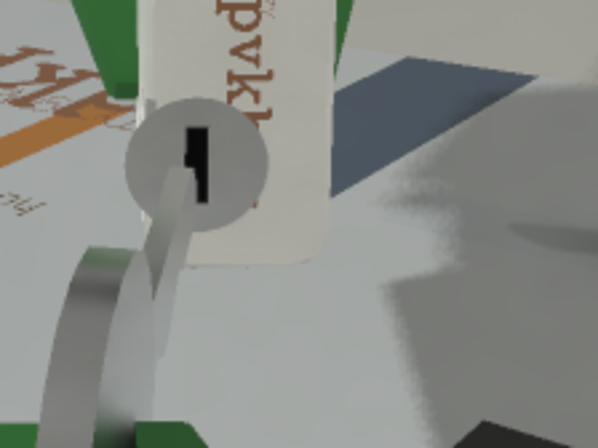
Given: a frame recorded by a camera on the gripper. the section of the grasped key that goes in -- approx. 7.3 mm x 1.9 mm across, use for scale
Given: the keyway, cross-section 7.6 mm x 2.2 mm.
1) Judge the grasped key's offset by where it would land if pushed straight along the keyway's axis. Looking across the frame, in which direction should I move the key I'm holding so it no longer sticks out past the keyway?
To the right.

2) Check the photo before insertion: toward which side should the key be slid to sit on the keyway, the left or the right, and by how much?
The right, 1.4 mm

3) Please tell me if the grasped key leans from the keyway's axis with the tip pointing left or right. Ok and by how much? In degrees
Right, 10°

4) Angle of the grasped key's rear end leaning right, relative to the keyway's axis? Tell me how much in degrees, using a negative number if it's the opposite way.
-10
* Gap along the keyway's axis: 12.4 mm
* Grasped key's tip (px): (185,194)
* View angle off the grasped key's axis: 24°
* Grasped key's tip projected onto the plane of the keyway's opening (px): (177,136)

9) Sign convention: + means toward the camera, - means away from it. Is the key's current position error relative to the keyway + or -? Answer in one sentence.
The error is +.

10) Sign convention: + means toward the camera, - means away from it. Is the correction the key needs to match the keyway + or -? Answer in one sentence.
The correction is -.
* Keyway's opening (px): (196,165)
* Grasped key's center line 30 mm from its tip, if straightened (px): (212,387)
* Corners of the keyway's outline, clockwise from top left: (185,126), (208,126), (207,203), (184,203)

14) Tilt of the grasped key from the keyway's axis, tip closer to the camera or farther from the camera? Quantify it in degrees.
Farther, 3°
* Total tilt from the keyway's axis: 10°
